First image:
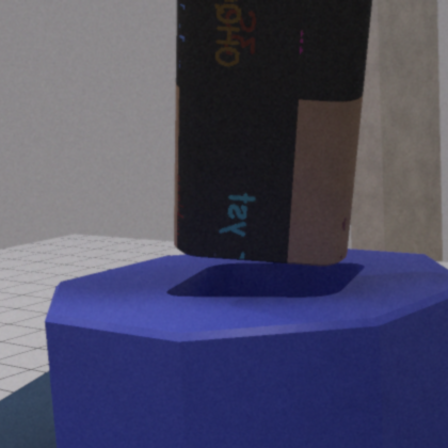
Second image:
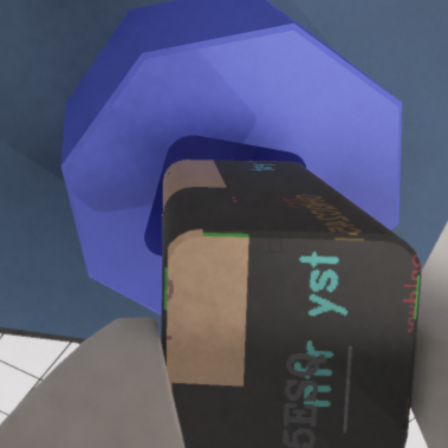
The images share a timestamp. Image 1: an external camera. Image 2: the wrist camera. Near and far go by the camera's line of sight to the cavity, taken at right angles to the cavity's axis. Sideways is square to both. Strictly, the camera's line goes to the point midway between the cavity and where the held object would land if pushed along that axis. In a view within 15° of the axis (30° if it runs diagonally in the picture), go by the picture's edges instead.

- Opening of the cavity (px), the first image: [268, 278]
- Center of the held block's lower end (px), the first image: [263, 224]
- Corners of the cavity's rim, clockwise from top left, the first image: [157, 296], [214, 263], [369, 262], [334, 297]
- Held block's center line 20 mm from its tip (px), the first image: [268, 141]
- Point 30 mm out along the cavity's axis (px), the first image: [261, 145]
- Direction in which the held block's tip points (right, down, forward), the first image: [-0.04, 0.86, 0.51]
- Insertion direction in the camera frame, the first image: [0.06, 0.98, 0.21]
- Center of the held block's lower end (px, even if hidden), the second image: [234, 230]
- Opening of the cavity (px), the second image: [223, 206]
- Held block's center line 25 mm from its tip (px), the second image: [247, 260]
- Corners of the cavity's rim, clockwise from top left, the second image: [172, 131], [313, 156], [267, 272], [139, 252]
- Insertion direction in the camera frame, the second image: [-0.02, -0.45, 0.89]
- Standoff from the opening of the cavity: 12 mm
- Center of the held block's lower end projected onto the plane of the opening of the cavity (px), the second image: [224, 206]
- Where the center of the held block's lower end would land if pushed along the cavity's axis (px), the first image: [266, 278]

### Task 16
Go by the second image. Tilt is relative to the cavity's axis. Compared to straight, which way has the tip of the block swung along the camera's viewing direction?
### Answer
Away from the camera

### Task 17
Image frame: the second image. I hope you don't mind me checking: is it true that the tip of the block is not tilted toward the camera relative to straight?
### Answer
Yes

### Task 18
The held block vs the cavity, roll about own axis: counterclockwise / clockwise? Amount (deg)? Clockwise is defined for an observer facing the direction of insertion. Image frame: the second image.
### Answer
12° counterclockwise

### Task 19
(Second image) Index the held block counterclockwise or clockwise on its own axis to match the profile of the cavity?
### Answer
Clockwise

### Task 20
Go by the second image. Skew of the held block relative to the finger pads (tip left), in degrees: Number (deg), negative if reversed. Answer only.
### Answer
-7

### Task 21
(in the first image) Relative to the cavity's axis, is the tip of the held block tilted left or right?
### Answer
Left
